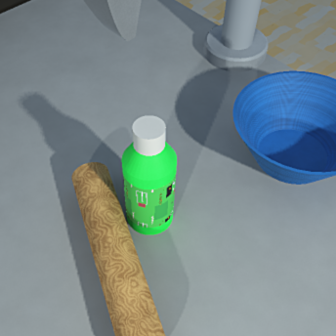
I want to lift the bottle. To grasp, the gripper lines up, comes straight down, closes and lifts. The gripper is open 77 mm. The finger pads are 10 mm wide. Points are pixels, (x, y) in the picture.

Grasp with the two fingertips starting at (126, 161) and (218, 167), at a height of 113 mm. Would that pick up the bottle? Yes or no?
No
